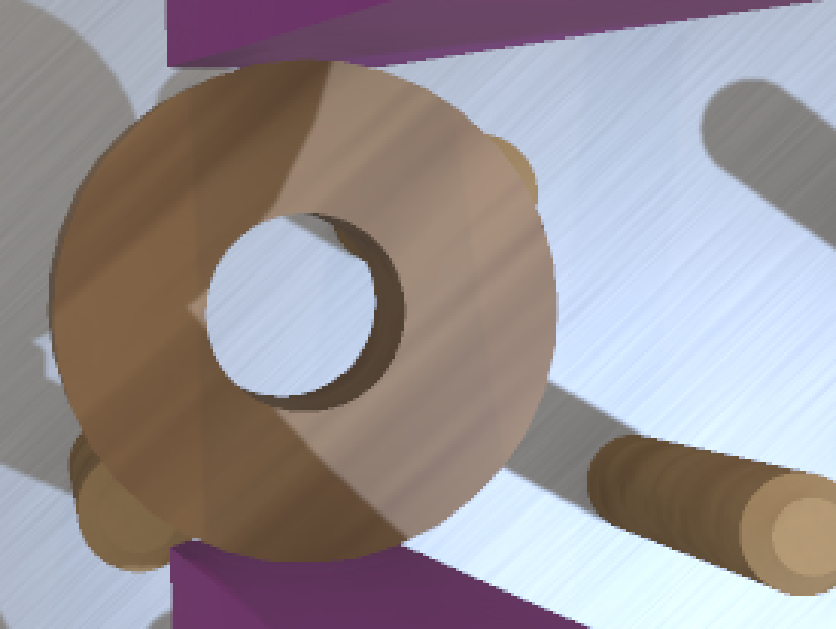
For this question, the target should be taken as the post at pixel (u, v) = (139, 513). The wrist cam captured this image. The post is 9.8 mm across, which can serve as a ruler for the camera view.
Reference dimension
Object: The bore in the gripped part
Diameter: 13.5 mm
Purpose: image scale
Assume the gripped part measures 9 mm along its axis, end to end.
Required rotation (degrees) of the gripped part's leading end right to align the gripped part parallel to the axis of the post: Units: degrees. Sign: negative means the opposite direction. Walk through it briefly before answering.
Leading end at (282, 303)
10 mm back along its center line: (308, 313)
If it were straight, that would be at (302, 303)
The difference has a component of 5.3 px right
At about 15.02 px/mm, that's 5.3 / 15.02 = 0.4 mm
Its rear end leans asin(0.4 / 10) = 2° that way, so its leading end points left
Final answer: +2

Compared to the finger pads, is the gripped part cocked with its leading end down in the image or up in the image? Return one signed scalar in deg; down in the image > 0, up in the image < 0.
0

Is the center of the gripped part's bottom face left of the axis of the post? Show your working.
Leading end at (282, 303), post at (139, 513)
Gap along the axis ≈ 11.1 mm
Pushed straight on, it lands at (262, 303)
Its miss has a component of 123.7 px right
Scale that way ≈ 12.74 px/mm
Offset = 123.7 / 12.74 = 9.7 mm
Final answer: no

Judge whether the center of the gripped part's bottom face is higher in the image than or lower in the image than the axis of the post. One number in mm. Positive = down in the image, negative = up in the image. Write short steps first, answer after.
Leading end at (282, 303), post at (139, 513)
Gap along the axis ≈ 11.1 mm
Pushed straight on, it lands at (262, 303)
Its miss has a component of 210.9 px up in the image
Scale that way ≈ 12.72 px/mm
Offset = 210.9 / 12.72 = 16.6 mm
Final answer: -16.6
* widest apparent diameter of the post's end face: 78 px
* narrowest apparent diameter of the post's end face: 77 px
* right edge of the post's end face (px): (178, 514)
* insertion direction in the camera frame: [0.03, 0.03, 1.00]
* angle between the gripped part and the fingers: 10°
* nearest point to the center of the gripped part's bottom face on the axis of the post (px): (148, 532)
